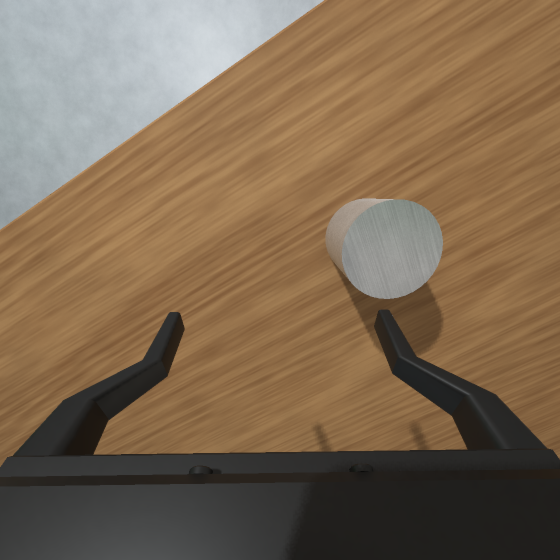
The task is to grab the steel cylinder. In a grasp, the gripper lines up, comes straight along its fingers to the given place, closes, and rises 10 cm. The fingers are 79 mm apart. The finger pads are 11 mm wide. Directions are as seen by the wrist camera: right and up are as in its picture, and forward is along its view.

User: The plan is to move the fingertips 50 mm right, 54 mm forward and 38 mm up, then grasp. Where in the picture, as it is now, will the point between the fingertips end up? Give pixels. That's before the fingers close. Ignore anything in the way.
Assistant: [362, 244]

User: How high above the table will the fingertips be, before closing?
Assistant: 55 mm

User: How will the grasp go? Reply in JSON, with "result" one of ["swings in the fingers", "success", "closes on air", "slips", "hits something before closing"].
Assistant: {"result": "hits something before closing"}

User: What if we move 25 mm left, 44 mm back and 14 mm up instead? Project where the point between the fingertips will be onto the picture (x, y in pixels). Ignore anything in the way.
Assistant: [180, 288]

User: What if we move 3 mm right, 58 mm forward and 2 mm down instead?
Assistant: [284, 309]

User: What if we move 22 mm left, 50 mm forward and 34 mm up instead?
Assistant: [241, 249]

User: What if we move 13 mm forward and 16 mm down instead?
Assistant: [279, 352]
